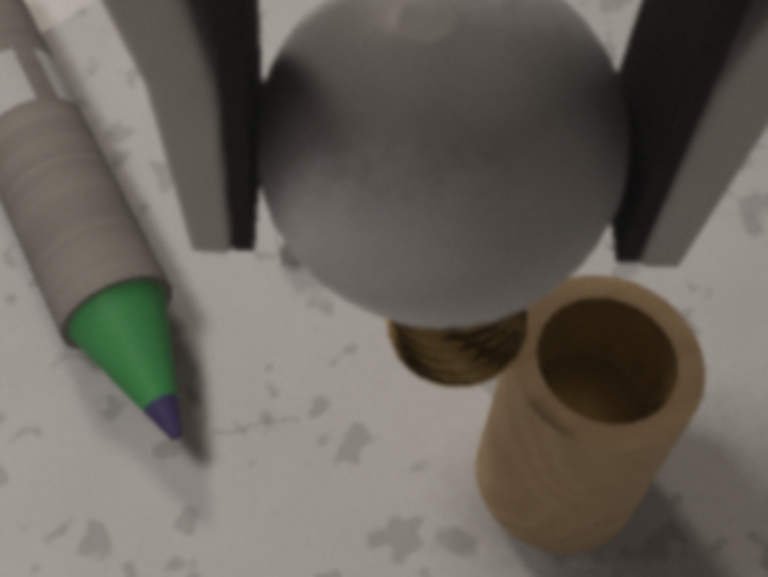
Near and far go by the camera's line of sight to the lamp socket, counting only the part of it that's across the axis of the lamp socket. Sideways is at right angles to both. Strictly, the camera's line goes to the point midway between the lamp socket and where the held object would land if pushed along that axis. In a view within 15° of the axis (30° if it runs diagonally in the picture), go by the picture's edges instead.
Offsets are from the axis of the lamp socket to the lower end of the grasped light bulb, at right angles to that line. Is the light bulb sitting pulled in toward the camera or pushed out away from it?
Pulled in toward the camera, 8.6 mm.
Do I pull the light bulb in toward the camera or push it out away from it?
Push it out away from the camera, 8.6 mm.
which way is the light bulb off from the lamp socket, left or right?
left
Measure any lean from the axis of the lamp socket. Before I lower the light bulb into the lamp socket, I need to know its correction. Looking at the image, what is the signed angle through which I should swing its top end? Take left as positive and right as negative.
-8°
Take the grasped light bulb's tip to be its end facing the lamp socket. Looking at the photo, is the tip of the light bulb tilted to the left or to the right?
To the right.
